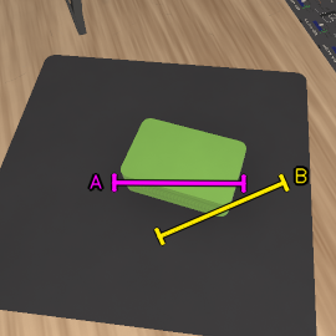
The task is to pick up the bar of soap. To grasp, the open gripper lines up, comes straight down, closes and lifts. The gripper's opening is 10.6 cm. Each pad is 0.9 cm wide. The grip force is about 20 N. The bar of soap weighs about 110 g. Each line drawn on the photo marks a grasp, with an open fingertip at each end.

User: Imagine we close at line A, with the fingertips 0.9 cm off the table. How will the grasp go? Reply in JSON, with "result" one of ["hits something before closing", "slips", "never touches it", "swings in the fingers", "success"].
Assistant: {"result": "success"}
